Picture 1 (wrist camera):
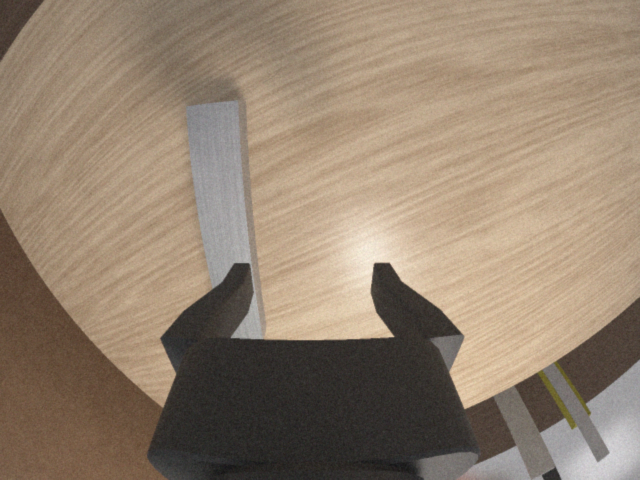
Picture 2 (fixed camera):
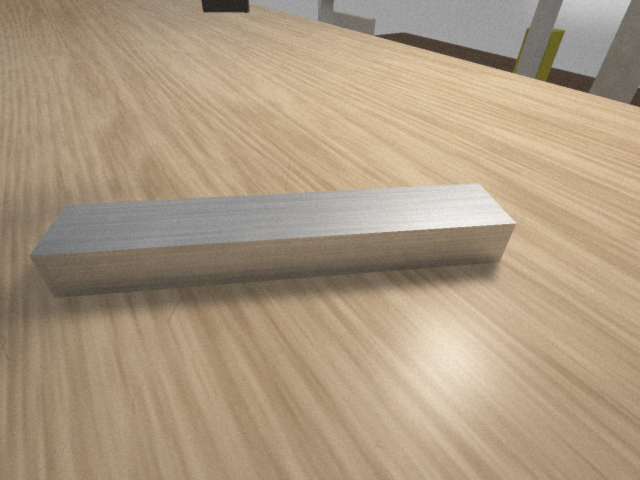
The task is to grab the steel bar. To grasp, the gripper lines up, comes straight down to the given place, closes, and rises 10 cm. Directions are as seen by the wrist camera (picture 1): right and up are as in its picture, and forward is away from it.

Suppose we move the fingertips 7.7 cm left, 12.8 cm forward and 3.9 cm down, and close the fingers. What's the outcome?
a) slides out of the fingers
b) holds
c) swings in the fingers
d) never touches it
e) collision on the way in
c

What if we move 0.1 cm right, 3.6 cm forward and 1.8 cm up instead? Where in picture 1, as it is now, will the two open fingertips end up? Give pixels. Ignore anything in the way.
(266, 245) and (364, 244)

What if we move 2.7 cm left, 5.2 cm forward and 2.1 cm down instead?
(233, 296) and (321, 297)

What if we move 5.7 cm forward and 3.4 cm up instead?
(269, 222) and (358, 222)

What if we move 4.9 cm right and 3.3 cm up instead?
(342, 216) and (453, 218)

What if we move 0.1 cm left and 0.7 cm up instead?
(249, 265) and (369, 265)

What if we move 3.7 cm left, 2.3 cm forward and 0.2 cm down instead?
(206, 276) and (306, 278)

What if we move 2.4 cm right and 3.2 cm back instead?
(290, 289) and (435, 286)

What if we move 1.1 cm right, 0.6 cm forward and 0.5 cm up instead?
(272, 269) and (388, 268)
